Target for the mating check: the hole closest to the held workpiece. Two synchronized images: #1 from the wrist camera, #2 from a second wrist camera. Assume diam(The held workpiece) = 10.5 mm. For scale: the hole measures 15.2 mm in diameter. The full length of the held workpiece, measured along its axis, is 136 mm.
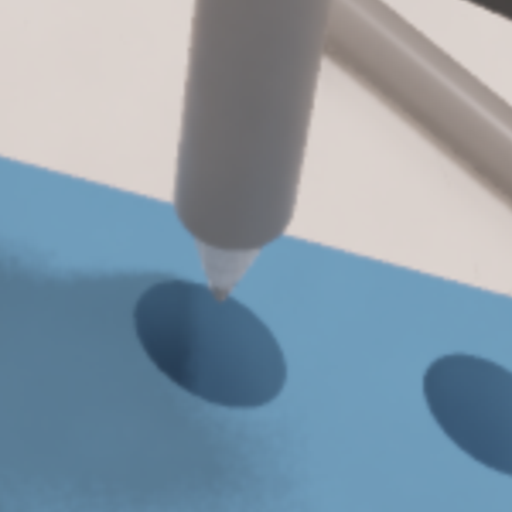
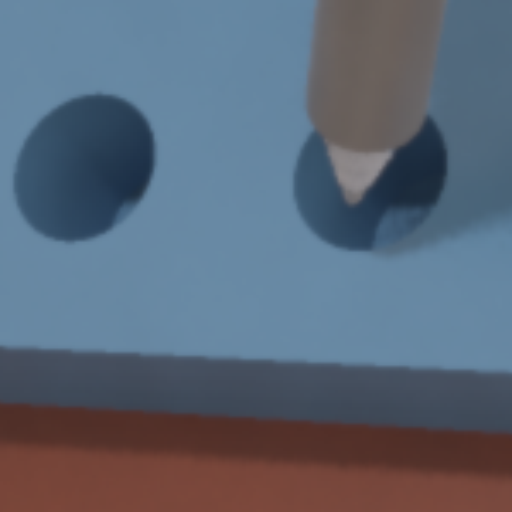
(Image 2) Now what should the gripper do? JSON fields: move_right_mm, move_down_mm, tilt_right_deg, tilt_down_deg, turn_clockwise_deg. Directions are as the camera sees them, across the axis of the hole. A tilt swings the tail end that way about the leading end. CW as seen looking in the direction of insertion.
{"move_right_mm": 0.7, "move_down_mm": -3.5, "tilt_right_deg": -25, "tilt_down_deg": 11, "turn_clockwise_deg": 0}
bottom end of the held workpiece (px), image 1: [220, 296]
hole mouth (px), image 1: [210, 343]
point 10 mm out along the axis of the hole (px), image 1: [261, 265]
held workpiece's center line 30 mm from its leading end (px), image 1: [248, 102]
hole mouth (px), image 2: [369, 172]
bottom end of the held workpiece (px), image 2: [351, 199]
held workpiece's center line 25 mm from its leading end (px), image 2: [374, 41]
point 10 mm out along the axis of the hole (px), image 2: [329, 133]
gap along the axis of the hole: 0.0025 m
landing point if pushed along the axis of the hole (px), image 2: [361, 208]
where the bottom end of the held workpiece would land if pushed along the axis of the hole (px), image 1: [208, 315]

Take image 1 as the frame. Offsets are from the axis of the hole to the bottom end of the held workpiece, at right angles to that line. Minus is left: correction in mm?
1.6 mm

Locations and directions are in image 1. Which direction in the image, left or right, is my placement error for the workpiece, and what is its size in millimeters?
Left, 1.6 mm
